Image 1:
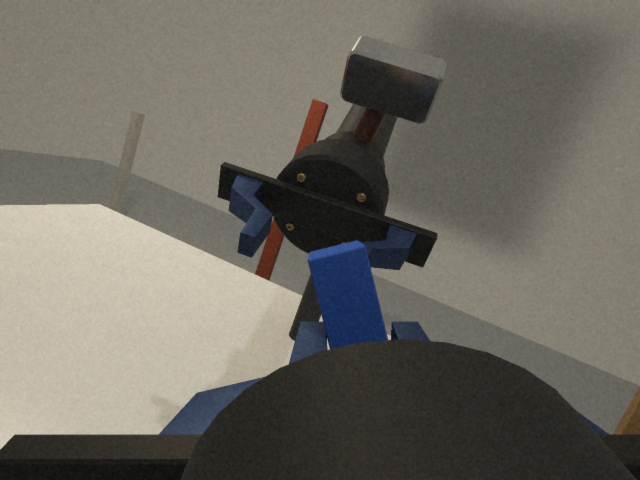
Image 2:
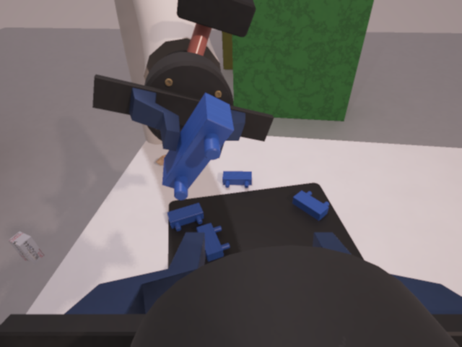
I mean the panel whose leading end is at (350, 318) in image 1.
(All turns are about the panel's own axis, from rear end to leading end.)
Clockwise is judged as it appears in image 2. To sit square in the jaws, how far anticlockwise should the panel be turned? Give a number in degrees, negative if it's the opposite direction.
14.0
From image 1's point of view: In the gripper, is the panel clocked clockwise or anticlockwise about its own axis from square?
Anticlockwise
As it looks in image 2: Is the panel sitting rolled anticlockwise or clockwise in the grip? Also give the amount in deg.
14.0° clockwise
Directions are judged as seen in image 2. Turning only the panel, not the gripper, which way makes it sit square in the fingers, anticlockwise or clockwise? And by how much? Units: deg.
14.0° anticlockwise
